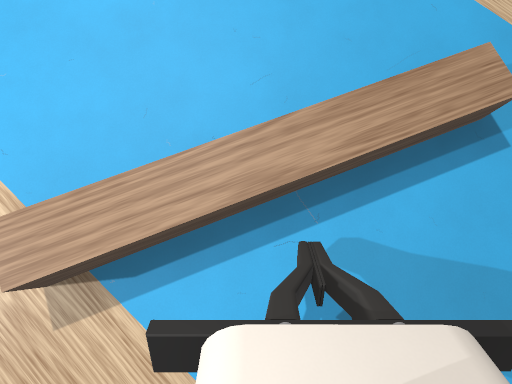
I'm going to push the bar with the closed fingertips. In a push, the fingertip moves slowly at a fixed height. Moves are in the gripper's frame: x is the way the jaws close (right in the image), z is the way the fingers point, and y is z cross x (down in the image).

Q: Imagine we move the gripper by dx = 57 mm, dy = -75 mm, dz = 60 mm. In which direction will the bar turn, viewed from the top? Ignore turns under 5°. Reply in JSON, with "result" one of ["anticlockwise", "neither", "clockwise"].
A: {"result": "anticlockwise"}

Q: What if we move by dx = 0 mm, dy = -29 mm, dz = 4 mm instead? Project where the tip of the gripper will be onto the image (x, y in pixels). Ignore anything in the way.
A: (313, 191)

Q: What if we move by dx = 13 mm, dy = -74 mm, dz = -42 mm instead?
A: (423, 105)

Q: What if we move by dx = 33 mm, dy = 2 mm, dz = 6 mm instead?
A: (372, 247)
